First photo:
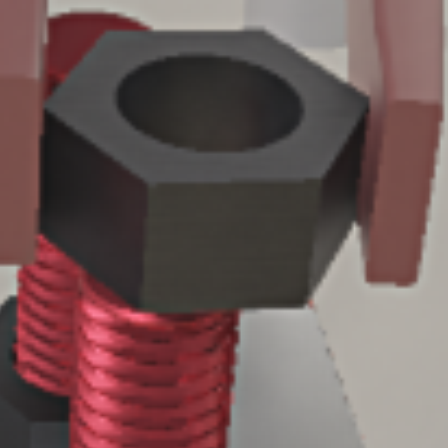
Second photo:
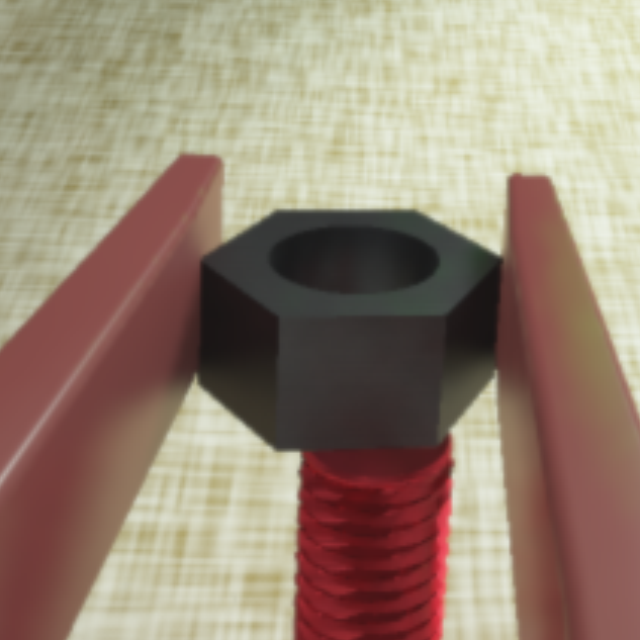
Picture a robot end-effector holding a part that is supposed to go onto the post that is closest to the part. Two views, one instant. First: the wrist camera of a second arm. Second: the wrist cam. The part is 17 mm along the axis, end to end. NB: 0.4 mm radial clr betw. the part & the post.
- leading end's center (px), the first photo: (199, 231)
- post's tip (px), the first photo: (160, 272)
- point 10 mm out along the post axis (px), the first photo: (165, 199)
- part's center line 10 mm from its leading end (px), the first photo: (205, 156)
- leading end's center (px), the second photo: (349, 383)
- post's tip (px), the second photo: (378, 436)
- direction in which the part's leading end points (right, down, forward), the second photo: [-0.08, 0.96, 0.26]
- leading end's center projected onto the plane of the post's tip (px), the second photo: (346, 430)
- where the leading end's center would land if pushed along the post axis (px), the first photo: (195, 279)
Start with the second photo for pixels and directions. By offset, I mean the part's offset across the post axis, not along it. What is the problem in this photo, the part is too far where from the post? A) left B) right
A
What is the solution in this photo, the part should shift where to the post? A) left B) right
B
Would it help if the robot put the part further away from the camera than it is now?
No
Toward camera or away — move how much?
1 mm toward the camera.
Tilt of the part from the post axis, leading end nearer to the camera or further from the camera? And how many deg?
1 degree nearer
